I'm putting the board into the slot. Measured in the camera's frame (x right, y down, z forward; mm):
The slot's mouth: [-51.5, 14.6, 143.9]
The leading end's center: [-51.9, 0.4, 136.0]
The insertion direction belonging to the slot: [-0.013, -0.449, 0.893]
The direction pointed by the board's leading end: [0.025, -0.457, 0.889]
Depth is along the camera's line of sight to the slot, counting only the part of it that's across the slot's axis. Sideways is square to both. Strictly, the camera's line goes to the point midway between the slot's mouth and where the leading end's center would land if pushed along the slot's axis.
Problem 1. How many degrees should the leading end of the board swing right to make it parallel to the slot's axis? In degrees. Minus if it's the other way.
-1
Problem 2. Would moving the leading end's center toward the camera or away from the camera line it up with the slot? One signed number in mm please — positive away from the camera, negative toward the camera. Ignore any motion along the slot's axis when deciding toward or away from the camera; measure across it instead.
12.9
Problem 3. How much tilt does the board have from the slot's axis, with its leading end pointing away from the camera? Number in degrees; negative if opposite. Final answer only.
-2
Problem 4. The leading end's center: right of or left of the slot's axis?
Left
